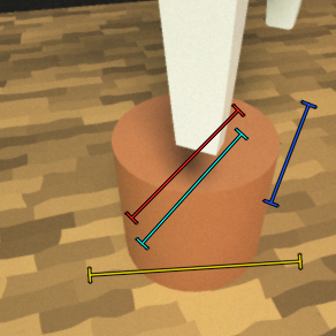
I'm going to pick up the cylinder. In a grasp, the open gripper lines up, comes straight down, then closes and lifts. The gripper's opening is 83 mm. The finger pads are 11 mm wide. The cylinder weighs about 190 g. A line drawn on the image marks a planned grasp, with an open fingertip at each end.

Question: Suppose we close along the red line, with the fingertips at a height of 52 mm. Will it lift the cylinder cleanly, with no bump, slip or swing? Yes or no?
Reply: Yes
